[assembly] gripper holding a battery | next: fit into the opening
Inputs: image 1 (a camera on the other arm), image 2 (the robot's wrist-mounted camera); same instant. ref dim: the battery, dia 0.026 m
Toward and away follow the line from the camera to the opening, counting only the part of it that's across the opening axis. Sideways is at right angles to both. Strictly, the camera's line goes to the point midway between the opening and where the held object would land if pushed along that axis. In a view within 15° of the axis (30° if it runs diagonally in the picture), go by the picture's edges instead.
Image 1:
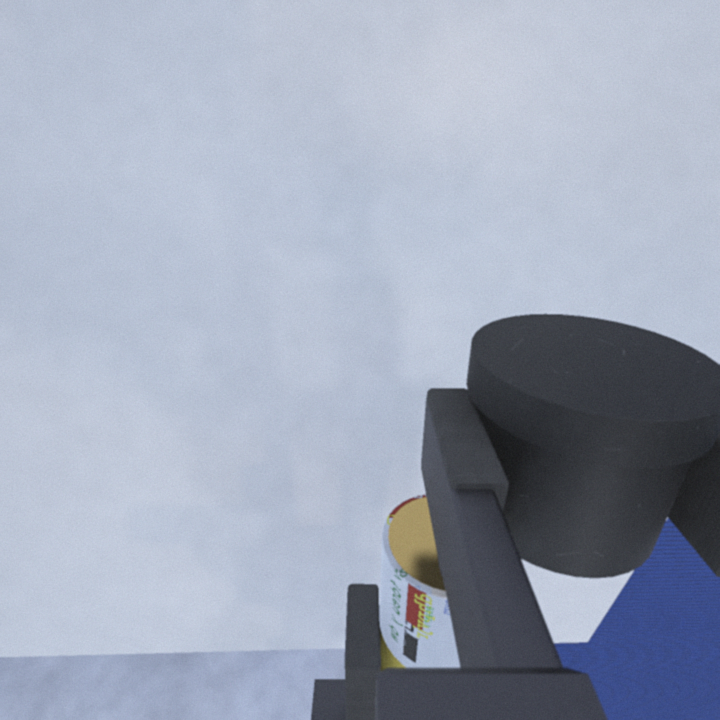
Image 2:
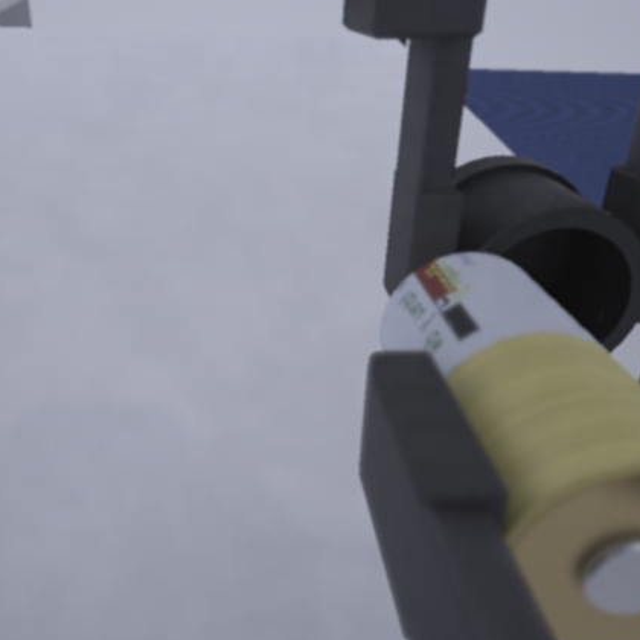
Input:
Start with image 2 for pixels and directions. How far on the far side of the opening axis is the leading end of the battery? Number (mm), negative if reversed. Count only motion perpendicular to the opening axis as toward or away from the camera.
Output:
-13.8
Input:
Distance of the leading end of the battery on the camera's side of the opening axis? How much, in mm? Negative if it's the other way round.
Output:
13.8
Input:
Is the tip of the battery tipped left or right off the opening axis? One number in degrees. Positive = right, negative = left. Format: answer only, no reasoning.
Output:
0
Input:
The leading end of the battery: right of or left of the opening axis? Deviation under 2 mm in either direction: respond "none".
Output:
left
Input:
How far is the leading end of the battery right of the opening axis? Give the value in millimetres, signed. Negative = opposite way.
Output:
-14.0
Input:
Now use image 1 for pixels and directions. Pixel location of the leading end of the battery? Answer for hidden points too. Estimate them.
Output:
(445, 538)
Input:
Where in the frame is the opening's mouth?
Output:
(551, 500)
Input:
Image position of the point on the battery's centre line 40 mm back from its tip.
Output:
(431, 654)
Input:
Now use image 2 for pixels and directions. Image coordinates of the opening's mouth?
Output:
(551, 301)
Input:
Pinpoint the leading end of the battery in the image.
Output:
(458, 326)
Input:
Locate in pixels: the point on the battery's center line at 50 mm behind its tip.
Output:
(627, 571)
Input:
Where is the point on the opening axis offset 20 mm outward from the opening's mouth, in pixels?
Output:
(611, 359)
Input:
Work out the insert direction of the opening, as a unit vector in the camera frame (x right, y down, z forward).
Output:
[-0.01, -0.43, 0.90]
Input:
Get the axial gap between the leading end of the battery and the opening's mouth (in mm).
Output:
9.9 mm
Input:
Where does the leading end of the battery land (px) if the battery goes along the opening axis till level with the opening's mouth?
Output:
(440, 300)
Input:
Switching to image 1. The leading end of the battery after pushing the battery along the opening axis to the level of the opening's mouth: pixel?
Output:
(450, 501)
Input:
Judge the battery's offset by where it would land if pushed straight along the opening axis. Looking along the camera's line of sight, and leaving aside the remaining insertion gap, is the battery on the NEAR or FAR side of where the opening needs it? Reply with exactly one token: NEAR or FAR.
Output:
NEAR
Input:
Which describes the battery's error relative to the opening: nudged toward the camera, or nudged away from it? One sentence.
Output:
It's nudged toward the camera.
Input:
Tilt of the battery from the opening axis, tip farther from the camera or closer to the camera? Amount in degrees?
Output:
0°
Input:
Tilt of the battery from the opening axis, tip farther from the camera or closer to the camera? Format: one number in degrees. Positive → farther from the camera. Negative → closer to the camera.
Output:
0
